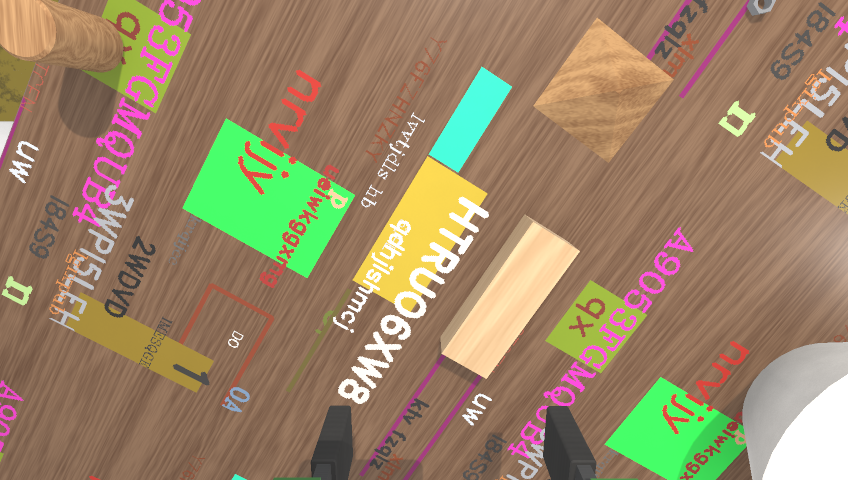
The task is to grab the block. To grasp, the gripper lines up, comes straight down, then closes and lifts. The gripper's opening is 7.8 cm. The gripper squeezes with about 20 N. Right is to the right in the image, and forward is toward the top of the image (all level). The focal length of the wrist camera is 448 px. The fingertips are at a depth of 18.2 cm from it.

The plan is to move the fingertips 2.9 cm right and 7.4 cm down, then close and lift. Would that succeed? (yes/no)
yes

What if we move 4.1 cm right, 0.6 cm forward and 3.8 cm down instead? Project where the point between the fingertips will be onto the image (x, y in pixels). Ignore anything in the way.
(529, 369)

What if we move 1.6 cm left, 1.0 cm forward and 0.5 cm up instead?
(408, 418)
